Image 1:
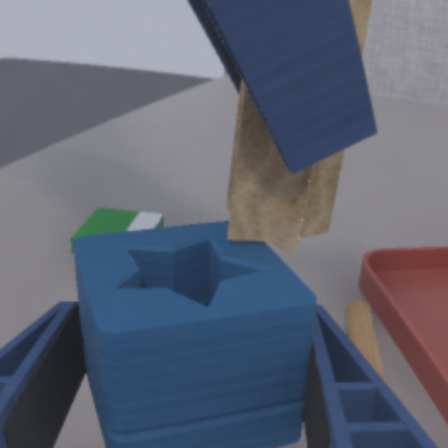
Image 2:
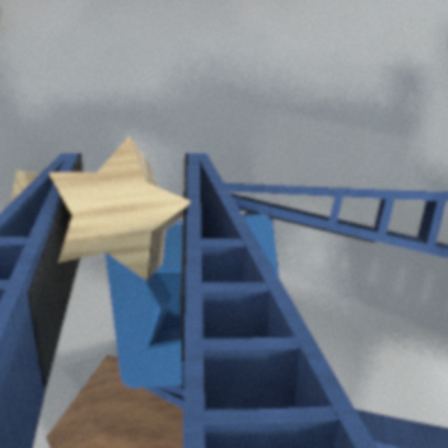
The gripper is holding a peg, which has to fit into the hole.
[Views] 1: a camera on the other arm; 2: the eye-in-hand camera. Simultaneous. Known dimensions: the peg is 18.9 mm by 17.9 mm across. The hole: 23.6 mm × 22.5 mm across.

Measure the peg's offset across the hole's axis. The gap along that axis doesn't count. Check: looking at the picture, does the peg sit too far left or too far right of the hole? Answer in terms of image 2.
Too far left
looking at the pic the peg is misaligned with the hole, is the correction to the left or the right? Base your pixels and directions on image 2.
to the right
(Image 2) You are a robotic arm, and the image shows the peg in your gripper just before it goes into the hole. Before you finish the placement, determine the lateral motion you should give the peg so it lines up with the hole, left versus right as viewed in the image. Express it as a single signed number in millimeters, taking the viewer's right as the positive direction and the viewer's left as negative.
+10 mm
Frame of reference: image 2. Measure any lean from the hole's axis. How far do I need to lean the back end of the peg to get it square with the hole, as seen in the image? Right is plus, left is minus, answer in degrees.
-6°
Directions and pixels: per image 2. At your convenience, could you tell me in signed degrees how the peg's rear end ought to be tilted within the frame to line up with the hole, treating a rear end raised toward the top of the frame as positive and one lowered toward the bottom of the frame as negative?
-3°
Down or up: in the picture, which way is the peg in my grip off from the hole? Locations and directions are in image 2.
up
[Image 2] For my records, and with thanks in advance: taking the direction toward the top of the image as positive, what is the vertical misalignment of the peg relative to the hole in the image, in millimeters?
+17 mm
